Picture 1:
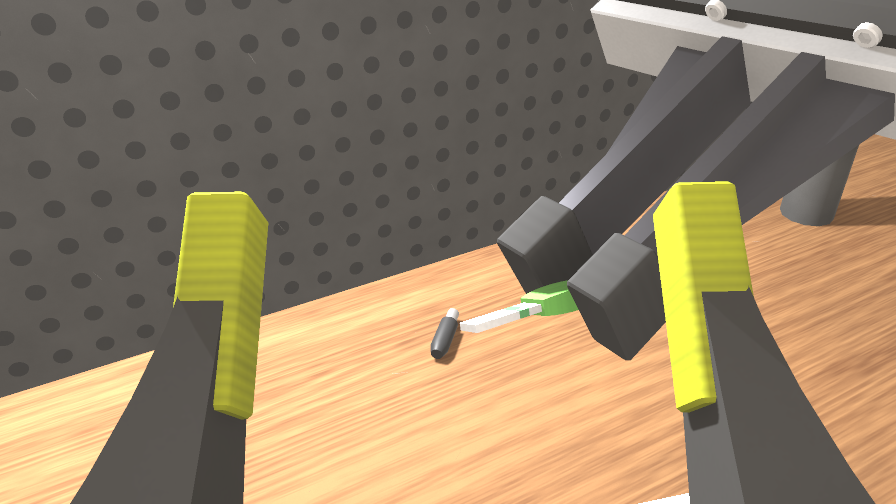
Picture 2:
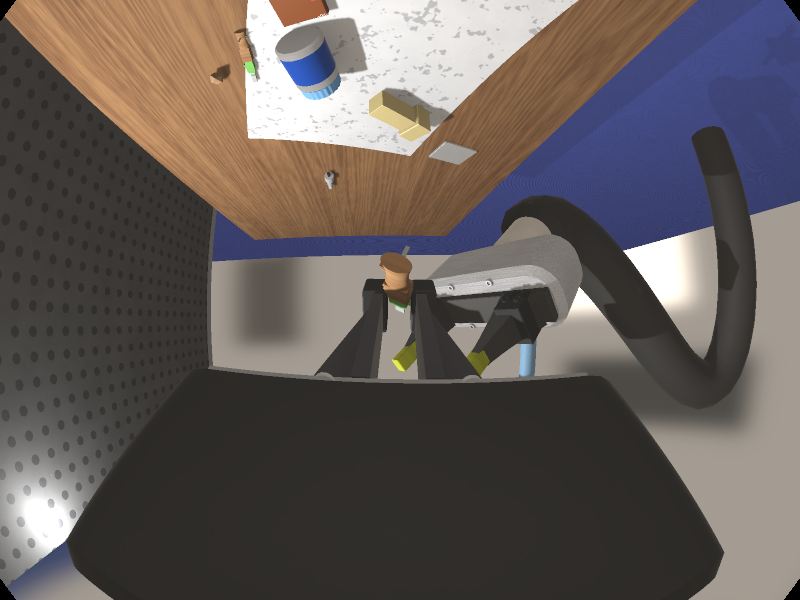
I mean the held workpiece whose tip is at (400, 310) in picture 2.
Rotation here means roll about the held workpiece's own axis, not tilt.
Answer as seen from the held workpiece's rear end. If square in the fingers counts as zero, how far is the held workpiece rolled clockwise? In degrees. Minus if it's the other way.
23
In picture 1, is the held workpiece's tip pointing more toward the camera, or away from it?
Toward
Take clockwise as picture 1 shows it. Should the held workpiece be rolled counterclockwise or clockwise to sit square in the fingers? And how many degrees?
Clockwise, 23°
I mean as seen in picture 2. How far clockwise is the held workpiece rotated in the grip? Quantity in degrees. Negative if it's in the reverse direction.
23
